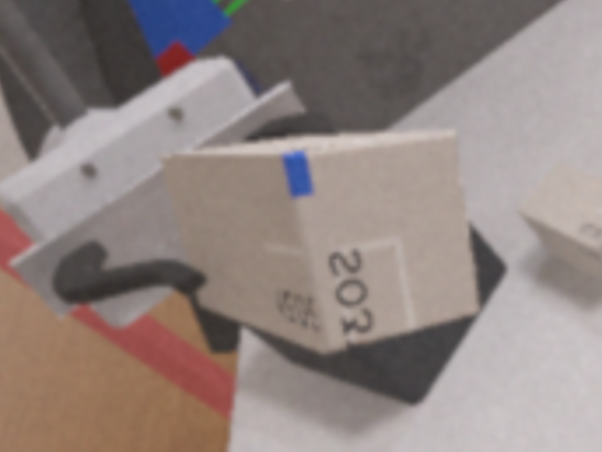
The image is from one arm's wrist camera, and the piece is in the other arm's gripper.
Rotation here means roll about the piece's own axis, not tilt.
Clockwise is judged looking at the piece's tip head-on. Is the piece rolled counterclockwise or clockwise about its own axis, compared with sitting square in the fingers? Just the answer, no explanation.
Clockwise
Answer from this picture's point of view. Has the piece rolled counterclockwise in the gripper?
No
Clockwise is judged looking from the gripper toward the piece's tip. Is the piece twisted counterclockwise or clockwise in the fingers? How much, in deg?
Counterclockwise, 23.7°
